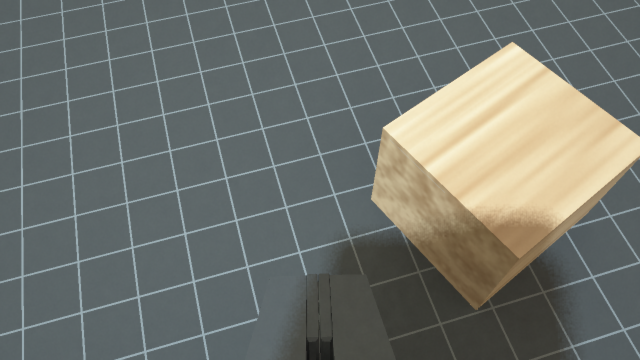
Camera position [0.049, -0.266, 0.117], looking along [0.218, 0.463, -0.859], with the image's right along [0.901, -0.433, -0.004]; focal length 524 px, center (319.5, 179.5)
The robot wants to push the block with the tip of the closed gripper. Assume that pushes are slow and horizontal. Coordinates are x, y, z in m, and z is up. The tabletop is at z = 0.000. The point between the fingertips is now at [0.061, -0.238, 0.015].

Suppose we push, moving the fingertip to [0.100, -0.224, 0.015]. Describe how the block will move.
It slides, and turns clockwise by about 15° (seen from above).

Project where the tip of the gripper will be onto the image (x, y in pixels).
[445, 180]

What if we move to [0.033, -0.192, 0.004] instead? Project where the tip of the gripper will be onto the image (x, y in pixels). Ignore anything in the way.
[132, 205]

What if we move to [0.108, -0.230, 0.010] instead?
[483, 200]
